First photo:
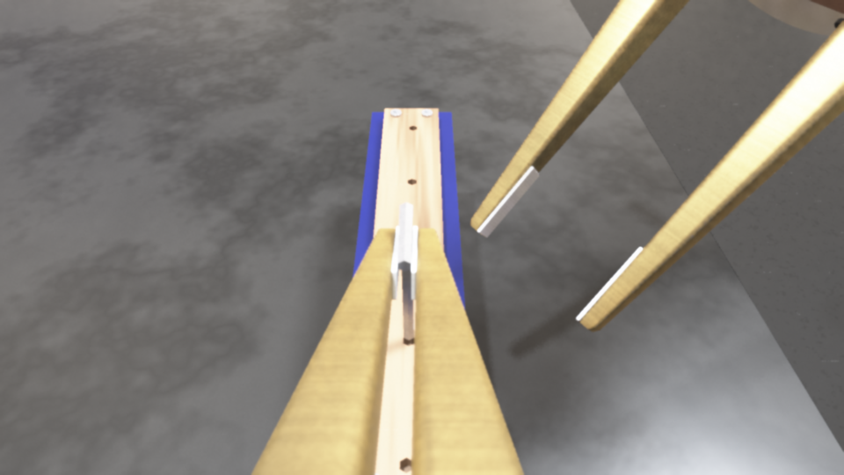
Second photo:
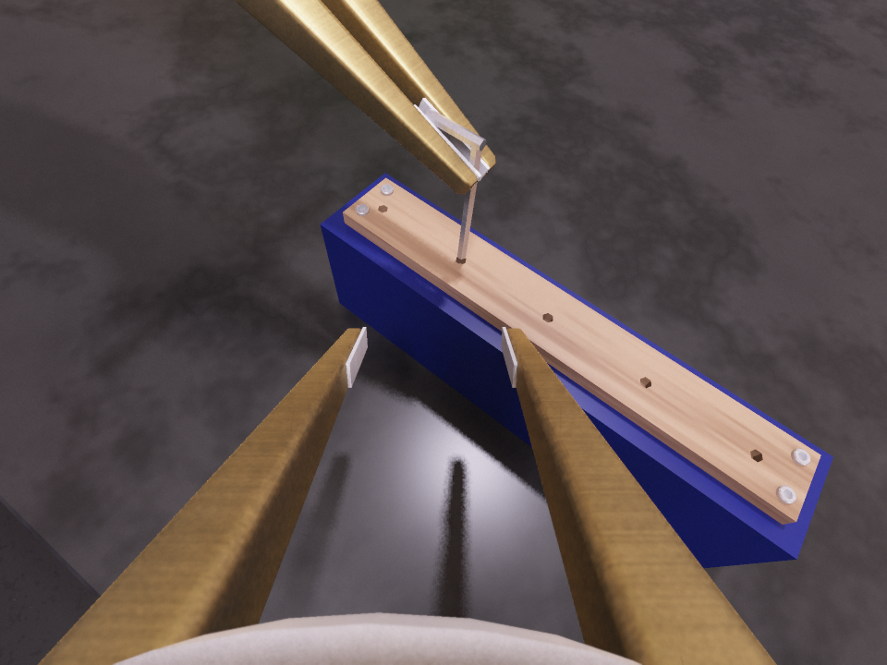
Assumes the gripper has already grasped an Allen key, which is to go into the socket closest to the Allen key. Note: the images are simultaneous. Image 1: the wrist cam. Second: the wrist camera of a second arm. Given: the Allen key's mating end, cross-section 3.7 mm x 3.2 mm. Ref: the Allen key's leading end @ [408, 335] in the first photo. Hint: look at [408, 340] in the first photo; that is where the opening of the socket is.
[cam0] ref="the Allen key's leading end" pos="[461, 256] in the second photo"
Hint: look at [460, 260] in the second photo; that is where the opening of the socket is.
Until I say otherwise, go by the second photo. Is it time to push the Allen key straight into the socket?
Yes. It's lined up and straight, so push it straight in.
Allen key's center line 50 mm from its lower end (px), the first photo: [406, 216]
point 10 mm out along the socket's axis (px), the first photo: [408, 321]
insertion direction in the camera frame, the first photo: [0.00, 0.72, 0.70]
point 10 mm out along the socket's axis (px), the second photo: [463, 243]
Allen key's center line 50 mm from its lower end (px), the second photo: [477, 146]
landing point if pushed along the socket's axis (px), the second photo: [460, 260]
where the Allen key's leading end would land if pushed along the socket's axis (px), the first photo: [408, 340]
